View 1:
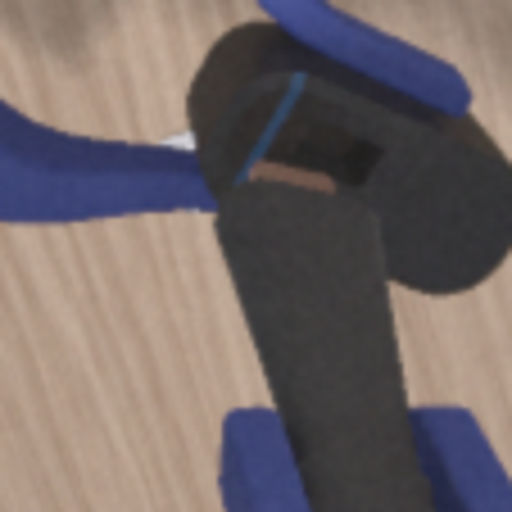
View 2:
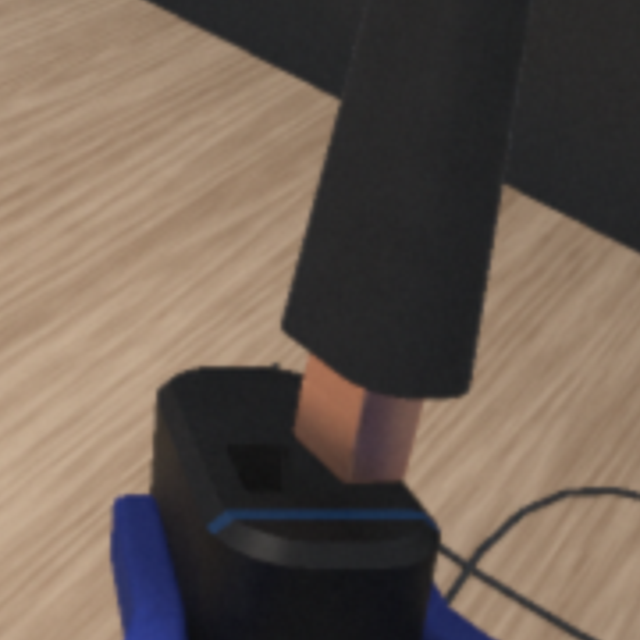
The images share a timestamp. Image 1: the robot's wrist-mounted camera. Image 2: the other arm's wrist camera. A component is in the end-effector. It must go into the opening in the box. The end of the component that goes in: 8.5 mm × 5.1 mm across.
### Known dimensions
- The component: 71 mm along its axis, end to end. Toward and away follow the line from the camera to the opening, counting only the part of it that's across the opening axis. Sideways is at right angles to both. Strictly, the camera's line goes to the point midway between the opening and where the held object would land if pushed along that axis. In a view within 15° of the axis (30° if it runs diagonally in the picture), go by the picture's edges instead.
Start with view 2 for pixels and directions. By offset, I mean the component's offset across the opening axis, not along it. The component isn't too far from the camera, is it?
No, it isn't.

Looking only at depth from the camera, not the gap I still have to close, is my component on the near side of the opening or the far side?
It's on the near side.

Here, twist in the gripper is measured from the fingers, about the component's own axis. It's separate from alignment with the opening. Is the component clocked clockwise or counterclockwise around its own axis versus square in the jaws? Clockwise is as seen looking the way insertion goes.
Clockwise

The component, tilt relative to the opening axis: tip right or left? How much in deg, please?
Left, 3 degrees

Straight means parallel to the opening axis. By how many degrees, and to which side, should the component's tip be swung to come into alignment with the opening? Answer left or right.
3 degrees, right

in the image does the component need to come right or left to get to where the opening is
left

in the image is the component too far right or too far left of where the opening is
too far right

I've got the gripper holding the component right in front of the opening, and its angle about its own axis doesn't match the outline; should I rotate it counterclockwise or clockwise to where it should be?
Rotate it 12° clockwise.
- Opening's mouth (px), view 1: (337, 154)
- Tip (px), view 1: (285, 187)
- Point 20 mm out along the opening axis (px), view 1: (381, 239)
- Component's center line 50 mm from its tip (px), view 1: (367, 504)
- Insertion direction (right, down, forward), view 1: [0.03, -0.45, 0.89]
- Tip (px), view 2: (346, 456)
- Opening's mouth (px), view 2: (266, 467)
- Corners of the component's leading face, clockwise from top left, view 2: (293, 434), (347, 432), (404, 480), (345, 484)
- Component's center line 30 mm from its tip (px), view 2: (434, 51)
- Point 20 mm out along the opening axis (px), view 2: (293, 228)
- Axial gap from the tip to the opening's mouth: 3.1 mm
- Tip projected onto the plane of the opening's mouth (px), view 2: (341, 492)
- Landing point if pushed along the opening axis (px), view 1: (281, 175)
